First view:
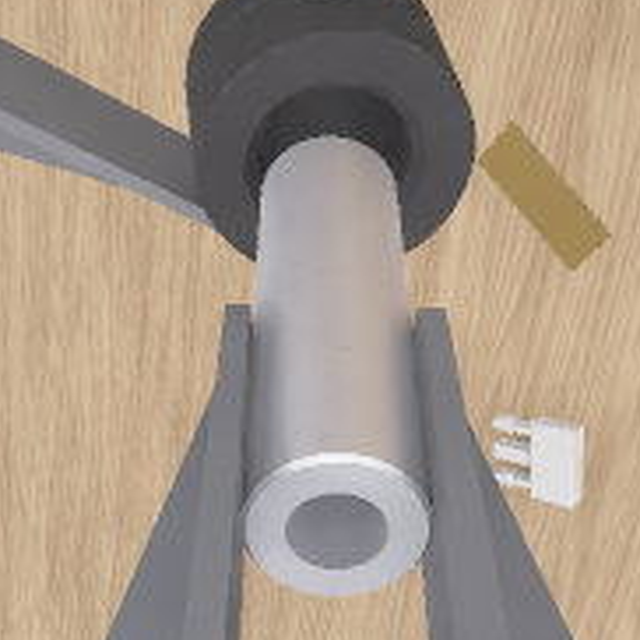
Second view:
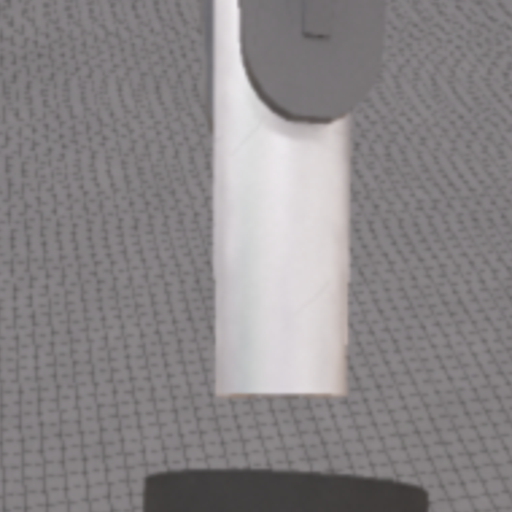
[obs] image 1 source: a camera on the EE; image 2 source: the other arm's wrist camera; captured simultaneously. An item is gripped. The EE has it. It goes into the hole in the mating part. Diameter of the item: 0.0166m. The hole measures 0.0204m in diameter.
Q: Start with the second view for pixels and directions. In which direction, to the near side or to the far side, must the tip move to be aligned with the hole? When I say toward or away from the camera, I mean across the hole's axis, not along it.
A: far side
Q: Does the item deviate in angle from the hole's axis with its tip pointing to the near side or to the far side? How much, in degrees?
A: 8 deg to the far side
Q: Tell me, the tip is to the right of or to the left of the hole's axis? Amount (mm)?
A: 1.3 mm left
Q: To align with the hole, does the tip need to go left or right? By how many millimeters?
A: 1.3 mm right
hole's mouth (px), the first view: [336, 164]
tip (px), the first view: [328, 199]
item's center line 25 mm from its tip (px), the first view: [331, 313]
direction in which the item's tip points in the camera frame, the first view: [0.03, -0.61, 0.79]
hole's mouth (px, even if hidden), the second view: [285, 485]
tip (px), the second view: [280, 395]
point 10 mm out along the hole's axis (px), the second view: [290, 408]
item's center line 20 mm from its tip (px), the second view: [281, 229]
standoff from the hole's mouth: 11.0 mm
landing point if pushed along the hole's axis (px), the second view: [275, 482]
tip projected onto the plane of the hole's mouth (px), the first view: [317, 151]
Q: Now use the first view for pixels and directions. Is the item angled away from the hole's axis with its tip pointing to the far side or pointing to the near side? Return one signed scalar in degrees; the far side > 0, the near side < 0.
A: 7
